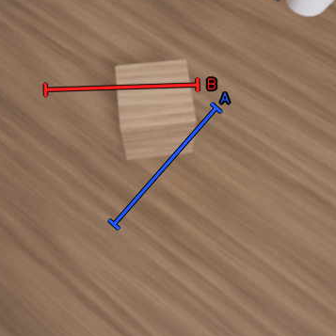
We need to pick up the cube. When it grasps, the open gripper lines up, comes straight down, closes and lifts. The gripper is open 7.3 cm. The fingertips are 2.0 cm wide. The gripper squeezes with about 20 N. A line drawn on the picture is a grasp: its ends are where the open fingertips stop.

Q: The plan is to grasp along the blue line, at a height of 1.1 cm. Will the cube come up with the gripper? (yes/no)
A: no
